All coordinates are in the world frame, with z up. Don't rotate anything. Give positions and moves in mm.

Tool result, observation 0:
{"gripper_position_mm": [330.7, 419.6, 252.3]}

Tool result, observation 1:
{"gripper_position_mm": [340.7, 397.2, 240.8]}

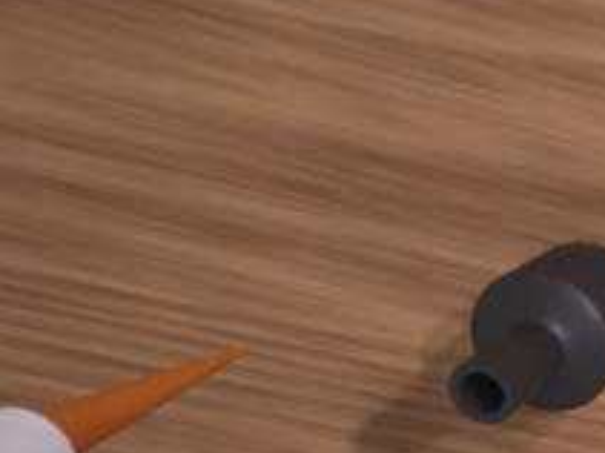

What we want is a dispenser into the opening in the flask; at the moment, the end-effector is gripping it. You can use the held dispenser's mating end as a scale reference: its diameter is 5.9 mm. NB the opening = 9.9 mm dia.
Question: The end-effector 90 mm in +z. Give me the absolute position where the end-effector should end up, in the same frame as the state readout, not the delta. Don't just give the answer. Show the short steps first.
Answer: Now at [340.7, 397.2, 240.8]
Move by [0.0, 0.0, 90.0]
x: 340.7 + 0.0 = 340.7
y: 397.2 + 0.0 = 397.2
z: 240.8 + 90.0 = 330.8
So: [340.7, 397.2, 330.8]
